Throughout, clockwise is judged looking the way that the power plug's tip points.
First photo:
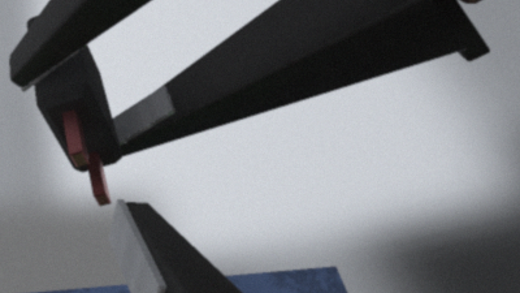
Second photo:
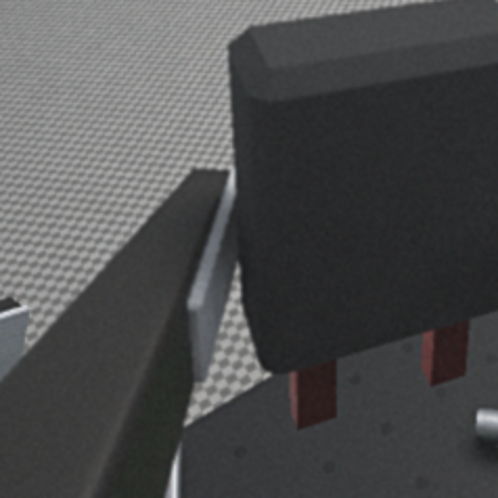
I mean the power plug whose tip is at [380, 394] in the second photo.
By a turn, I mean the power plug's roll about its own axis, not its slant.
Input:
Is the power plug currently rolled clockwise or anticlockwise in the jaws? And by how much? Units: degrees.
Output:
anticlockwise, 22°
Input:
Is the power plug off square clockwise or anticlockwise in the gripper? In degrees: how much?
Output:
anticlockwise, 22°
